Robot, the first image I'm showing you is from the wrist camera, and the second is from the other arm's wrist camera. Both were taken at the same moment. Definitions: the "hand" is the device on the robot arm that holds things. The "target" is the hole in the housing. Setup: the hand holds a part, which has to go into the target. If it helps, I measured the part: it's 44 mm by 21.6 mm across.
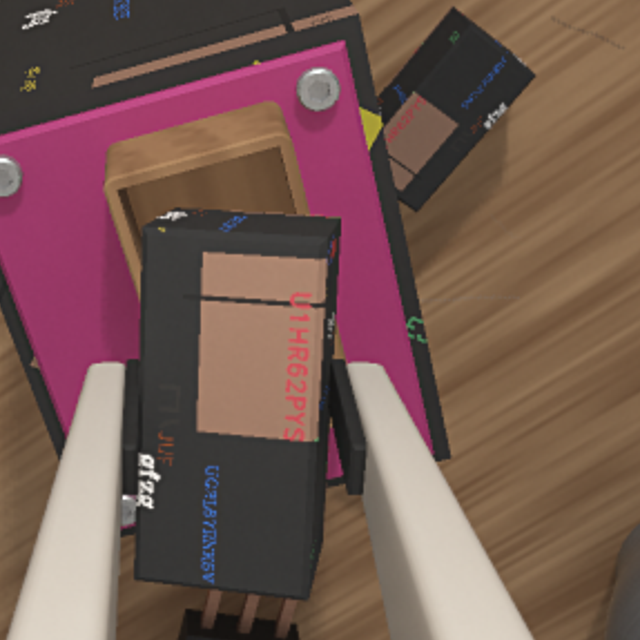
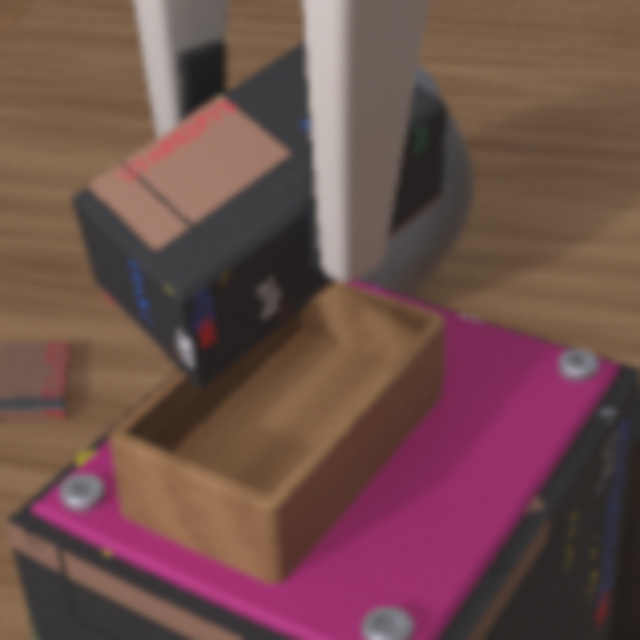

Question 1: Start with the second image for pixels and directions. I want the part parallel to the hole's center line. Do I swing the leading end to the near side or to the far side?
near side
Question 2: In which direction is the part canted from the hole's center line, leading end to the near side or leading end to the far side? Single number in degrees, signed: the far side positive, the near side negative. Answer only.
+21
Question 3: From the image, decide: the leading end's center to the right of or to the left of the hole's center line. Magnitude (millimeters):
left, 1.1 mm
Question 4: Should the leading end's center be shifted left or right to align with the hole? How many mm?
right, 1.1 mm
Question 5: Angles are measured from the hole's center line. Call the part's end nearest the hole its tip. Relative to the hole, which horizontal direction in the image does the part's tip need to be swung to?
Left
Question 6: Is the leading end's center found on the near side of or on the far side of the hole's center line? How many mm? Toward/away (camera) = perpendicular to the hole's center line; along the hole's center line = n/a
near side, 0.6 mm
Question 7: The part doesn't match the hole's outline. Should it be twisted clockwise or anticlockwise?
anticlockwise
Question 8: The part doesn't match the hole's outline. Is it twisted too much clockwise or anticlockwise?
clockwise
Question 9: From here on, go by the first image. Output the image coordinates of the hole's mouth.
(237, 307)
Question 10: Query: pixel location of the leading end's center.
(251, 375)
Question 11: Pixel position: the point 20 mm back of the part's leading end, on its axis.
(226, 417)
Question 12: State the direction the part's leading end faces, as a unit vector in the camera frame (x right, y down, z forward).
[0.22, -0.19, 0.96]
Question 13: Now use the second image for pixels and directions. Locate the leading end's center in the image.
(272, 246)
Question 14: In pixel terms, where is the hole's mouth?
(286, 373)
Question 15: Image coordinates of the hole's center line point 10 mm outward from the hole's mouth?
(283, 317)
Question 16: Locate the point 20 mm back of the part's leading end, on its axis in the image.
(261, 149)
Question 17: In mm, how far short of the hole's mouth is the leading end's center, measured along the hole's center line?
22.1 mm
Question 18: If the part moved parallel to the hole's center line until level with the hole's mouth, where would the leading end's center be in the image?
(278, 376)
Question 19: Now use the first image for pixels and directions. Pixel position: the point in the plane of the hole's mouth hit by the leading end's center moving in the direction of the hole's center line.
(239, 300)
